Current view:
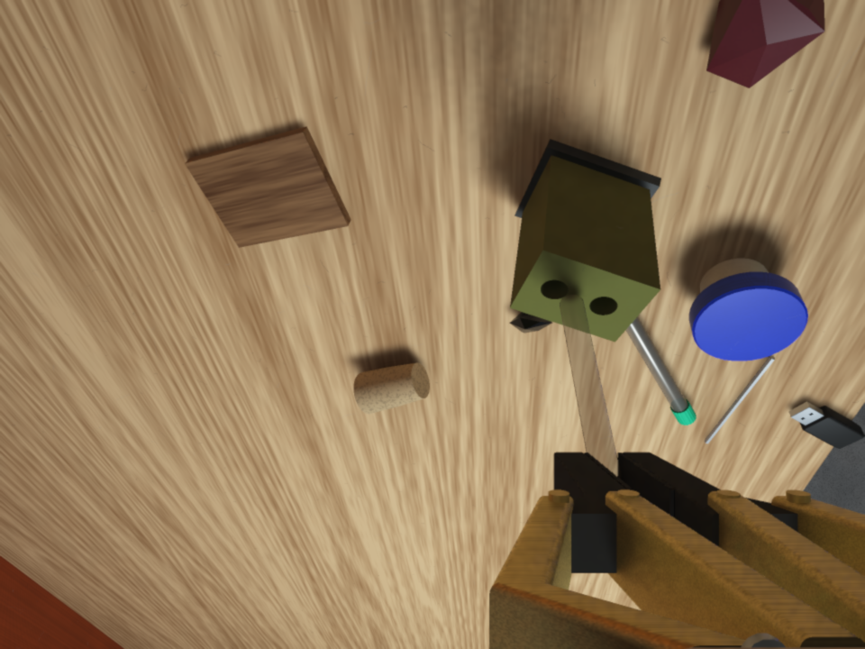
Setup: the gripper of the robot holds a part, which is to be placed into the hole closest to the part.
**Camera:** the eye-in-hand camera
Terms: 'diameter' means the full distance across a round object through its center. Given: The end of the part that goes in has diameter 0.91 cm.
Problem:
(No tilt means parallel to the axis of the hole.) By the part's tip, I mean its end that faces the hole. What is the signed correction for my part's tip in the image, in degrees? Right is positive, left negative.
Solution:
10°
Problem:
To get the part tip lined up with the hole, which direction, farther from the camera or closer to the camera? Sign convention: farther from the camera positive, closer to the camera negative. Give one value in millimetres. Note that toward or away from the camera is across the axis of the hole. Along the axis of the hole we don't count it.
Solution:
-3
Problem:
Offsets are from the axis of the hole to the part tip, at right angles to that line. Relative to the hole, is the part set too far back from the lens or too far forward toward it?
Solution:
Too far back from the lens, 3 mm.
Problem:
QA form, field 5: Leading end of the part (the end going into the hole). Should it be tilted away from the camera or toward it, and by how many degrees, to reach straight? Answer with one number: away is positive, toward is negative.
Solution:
4°
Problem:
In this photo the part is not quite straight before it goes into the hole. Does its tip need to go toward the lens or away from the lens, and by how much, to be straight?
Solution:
Away from the lens, 4°
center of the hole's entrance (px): [554, 289]
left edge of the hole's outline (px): [540, 289]
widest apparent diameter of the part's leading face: 22 px
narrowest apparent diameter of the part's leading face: 13 px
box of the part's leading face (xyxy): [560, 294, 581, 308]
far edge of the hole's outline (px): [553, 299]
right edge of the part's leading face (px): [581, 300]
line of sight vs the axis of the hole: 45°
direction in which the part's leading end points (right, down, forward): [0.00, -0.79, 0.62]
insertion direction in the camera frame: [0.18, -0.74, 0.65]
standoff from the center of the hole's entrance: 3 mm
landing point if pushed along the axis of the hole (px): [571, 295]
